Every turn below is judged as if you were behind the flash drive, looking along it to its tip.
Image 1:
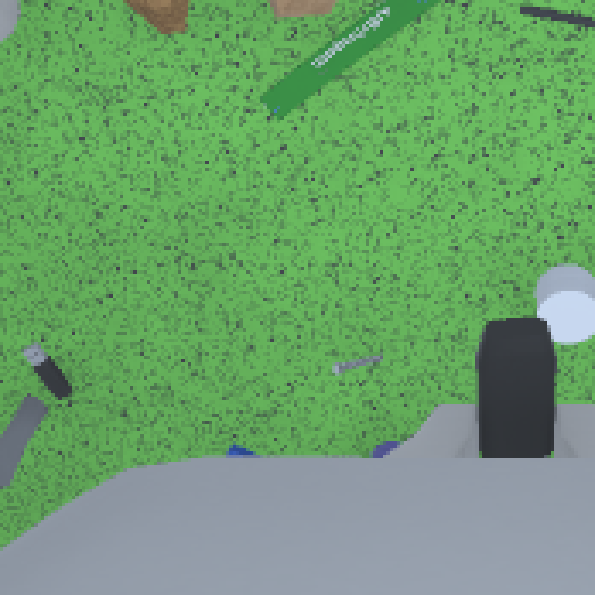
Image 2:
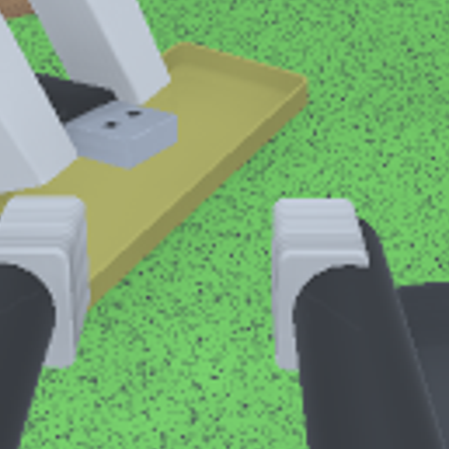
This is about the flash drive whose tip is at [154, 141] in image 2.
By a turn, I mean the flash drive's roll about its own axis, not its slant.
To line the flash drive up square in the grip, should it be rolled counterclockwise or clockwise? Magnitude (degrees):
Clockwise, 11°

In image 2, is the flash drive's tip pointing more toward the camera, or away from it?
Toward

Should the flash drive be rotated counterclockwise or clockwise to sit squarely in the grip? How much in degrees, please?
Clockwise, 11°
